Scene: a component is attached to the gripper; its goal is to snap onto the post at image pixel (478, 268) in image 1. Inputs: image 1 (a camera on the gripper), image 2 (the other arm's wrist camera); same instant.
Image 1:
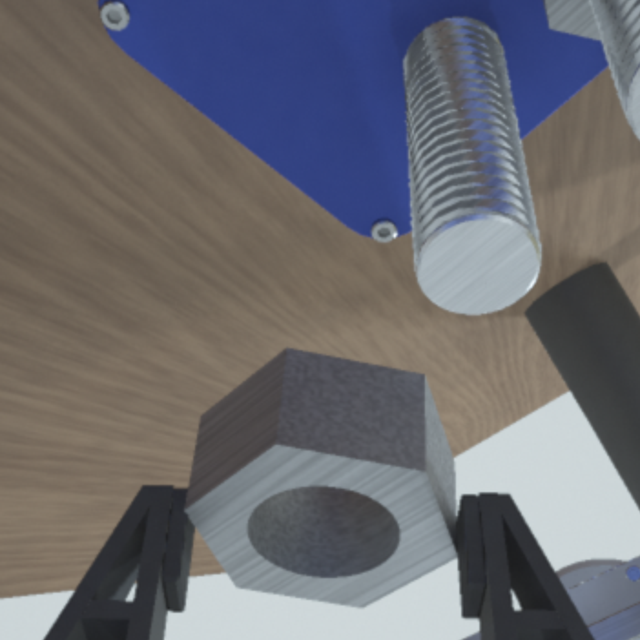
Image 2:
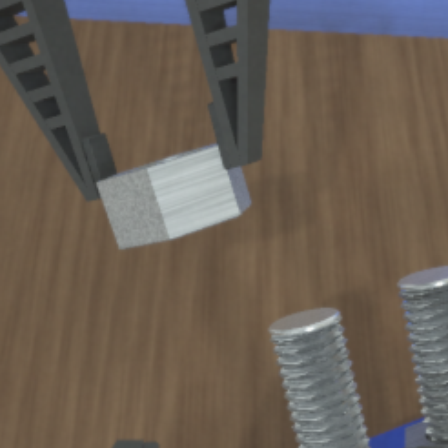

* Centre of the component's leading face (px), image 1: (330, 438)
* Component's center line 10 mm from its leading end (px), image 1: (326, 493)
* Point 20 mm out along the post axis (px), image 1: (489, 356)
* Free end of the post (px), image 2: (303, 318)
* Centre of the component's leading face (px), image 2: (187, 226)
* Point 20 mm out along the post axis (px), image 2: (285, 243)
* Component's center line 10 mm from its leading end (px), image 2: (174, 188)
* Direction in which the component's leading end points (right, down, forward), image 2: [0.28, 0.89, 0.35]
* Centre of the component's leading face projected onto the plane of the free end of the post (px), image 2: (217, 336)
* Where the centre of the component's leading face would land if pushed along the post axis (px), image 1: (332, 303)
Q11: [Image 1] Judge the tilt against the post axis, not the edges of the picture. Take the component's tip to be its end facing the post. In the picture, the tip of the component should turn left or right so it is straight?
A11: left
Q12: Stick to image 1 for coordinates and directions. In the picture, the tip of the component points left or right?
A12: right
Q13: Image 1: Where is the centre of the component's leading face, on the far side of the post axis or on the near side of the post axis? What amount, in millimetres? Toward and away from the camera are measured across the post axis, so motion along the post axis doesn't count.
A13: Far side, 5 mm
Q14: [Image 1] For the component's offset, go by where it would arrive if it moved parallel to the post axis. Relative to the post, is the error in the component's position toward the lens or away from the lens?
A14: Away from the lens
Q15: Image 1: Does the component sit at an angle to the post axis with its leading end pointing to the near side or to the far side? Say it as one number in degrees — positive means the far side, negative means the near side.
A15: -1
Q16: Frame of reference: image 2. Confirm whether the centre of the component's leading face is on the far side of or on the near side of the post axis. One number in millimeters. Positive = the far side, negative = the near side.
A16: 5
